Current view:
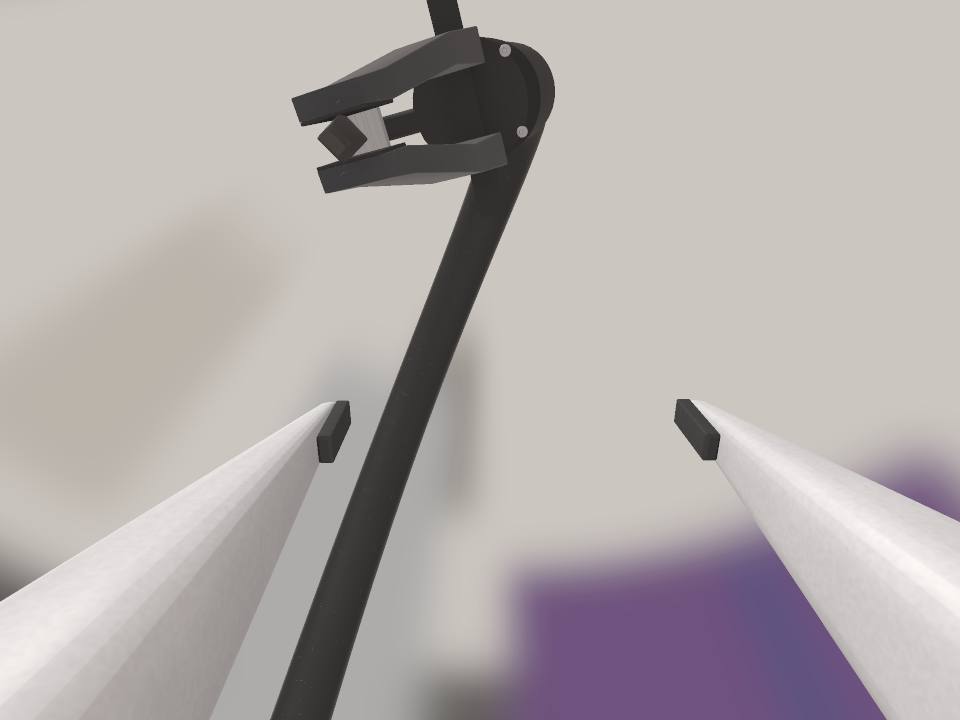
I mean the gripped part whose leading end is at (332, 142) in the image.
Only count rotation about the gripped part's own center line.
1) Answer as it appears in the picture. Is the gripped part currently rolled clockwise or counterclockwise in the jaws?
counterclockwise
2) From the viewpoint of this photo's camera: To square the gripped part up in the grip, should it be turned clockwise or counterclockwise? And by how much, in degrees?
29 degrees clockwise
